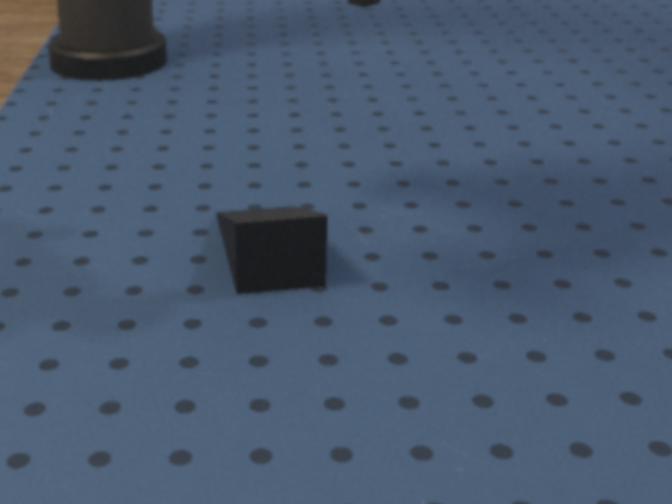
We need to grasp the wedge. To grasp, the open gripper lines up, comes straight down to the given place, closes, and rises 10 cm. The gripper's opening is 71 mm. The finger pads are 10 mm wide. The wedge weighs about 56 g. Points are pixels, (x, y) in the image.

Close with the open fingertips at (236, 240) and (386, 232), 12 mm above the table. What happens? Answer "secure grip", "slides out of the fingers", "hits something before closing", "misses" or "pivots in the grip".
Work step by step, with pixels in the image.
Way in: a finger hits the wedge at (235, 218).
Answer: hits something before closing
